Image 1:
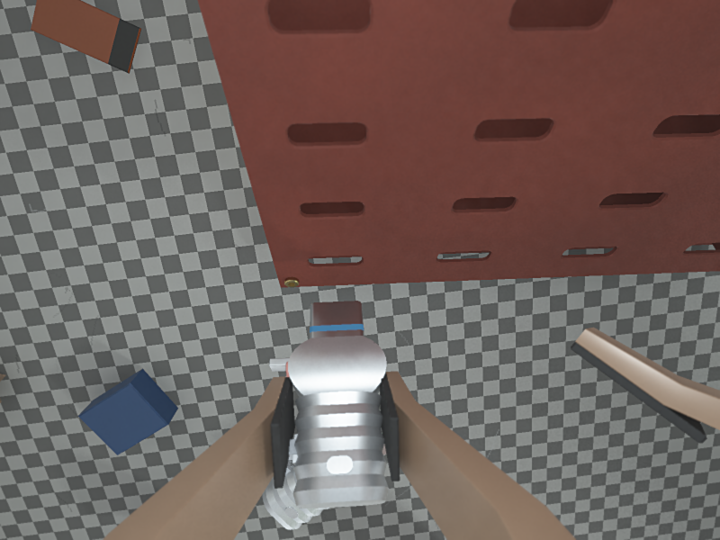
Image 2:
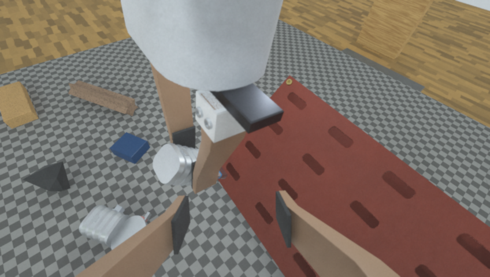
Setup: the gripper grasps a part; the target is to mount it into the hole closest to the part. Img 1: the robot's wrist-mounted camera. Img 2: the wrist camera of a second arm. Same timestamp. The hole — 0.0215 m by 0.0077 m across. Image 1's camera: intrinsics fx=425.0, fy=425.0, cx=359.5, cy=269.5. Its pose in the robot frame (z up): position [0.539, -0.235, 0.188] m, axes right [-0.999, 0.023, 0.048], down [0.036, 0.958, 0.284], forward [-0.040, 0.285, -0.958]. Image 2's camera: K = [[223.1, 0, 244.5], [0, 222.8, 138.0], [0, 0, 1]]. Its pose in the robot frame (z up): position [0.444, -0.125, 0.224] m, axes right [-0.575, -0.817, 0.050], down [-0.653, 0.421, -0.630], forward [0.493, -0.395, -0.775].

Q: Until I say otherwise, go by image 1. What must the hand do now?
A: It's lined up and straight, so slide it straight in.

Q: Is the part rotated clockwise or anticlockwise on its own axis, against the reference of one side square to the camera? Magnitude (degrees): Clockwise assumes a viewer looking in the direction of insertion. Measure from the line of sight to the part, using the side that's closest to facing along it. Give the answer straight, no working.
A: 1° anticlockwise
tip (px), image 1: [336, 304]
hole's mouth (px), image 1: [335, 262]
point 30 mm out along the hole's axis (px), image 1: [337, 331]
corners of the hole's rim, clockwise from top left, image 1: [307, 257], [362, 255], [362, 266], [309, 268]
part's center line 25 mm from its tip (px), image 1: [338, 369]
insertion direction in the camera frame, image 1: [-0.05, -0.85, 0.53]
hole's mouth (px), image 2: [232, 171]
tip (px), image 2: [221, 170]
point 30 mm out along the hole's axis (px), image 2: [214, 169]
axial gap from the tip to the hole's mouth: 19.2 mm
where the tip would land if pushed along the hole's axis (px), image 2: [232, 171]
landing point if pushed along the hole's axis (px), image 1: [335, 262]
